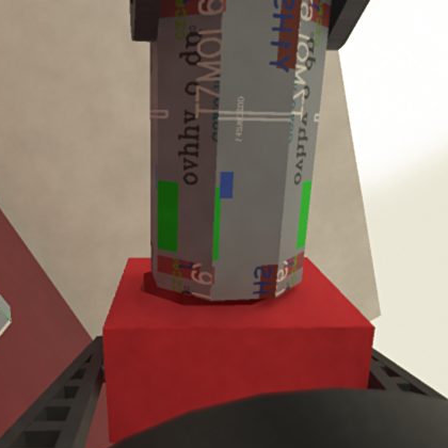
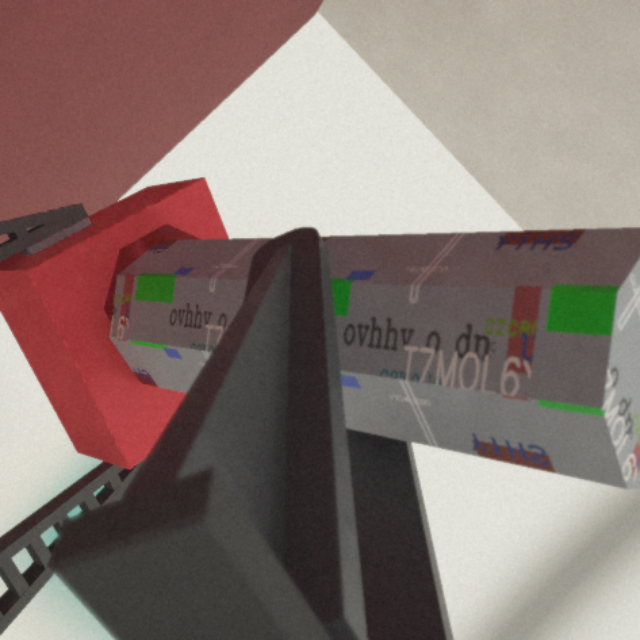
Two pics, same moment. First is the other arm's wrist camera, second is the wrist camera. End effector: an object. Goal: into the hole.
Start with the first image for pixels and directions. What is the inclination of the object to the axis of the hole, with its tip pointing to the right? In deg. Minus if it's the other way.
-1
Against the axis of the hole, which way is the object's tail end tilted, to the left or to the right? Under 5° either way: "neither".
neither
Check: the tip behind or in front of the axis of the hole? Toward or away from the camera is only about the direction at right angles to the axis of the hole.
In front
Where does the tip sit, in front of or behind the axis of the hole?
In front
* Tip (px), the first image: (223, 274)
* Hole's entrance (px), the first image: (211, 281)
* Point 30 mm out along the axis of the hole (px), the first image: (214, 171)
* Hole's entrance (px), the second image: (172, 301)
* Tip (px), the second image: (175, 315)
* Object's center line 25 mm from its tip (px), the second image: (232, 321)
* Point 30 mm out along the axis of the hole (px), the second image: (241, 303)
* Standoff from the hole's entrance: 2.7 mm
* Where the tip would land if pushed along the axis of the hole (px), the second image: (169, 315)
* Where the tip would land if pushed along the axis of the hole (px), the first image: (223, 284)
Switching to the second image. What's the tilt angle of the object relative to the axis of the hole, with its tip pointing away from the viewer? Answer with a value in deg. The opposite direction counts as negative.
0
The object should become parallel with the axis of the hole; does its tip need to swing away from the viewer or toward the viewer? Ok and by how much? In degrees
0°
